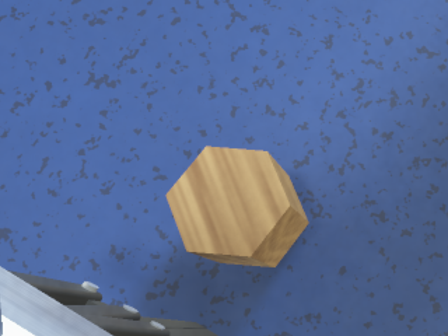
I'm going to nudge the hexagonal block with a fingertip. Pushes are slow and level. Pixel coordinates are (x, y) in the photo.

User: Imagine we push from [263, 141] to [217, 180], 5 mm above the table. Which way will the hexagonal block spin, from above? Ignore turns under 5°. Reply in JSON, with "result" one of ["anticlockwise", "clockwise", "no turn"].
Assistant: {"result": "anticlockwise"}
